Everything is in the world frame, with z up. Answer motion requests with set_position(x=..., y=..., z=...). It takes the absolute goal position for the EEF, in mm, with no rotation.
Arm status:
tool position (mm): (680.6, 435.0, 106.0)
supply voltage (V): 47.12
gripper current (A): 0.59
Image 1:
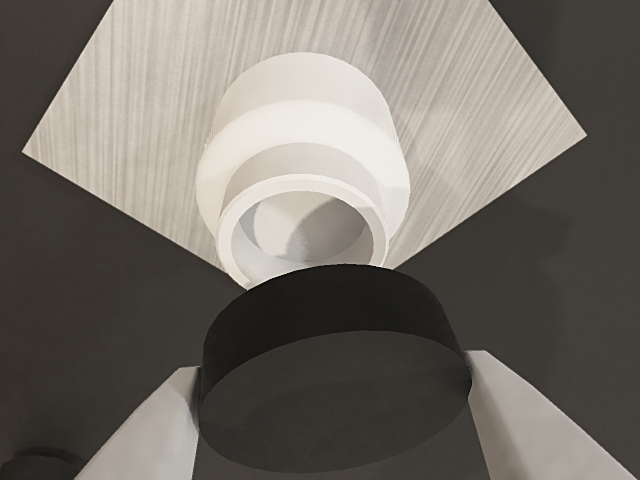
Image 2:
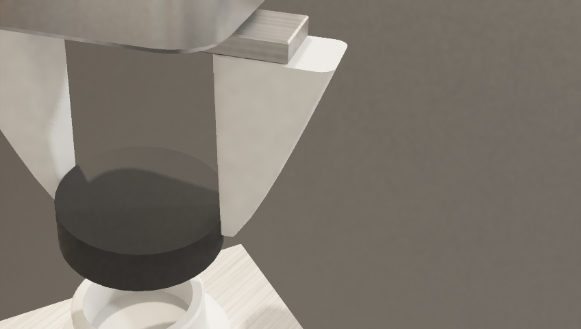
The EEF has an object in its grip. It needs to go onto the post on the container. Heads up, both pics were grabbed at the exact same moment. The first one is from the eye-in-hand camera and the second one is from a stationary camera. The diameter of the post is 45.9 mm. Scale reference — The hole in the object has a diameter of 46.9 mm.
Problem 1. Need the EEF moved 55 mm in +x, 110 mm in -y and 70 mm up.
set_position(x=735.6, y=325.0, z=176.0)
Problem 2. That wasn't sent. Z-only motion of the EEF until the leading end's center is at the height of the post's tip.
set_position(x=680.6, y=435.0, z=74.9)
